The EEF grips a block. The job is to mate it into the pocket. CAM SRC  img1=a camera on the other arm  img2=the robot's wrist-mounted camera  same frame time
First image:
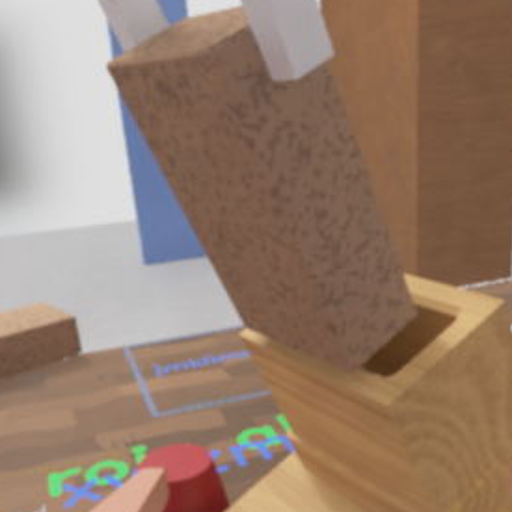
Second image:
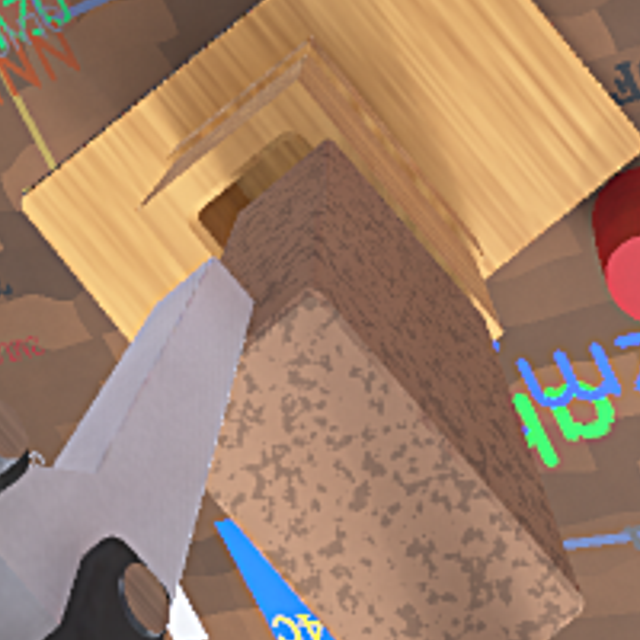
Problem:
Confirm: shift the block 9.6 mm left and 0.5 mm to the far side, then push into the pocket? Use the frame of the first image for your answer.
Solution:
Not yet. That move goes the wrong way. Move the block 9.6 mm right and 0.5 mm to the far side. Then slide it straight in.
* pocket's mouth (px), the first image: (359, 319)
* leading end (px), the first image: (325, 322)
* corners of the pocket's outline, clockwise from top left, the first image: (274, 325), (336, 275), (458, 312), (388, 374)
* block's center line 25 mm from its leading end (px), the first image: (294, 252)
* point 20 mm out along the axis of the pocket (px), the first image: (336, 264)
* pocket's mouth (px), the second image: (319, 272)
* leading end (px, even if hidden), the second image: (361, 268)
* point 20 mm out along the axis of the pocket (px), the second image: (316, 308)
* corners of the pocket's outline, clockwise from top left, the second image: (192, 217), (291, 136), (446, 326), (347, 407)
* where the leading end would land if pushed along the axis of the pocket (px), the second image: (361, 261)
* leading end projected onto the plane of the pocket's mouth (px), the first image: (330, 332)
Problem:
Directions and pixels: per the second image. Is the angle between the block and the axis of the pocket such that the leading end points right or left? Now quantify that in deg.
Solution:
0 deg
